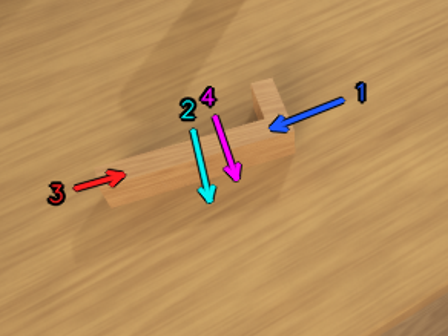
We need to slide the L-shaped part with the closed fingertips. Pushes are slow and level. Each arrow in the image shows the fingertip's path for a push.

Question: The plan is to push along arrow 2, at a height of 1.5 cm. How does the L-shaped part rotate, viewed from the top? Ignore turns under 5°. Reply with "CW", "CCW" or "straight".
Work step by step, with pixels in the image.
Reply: The push goes from [193, 130] to [209, 200].
In the image, it goes mostly down.
The center of mass is at [214, 149].
The push's line passes left of the center of mass.
Pushing down, left of the center of mass, turns it counterclockwise.
Answer: CCW
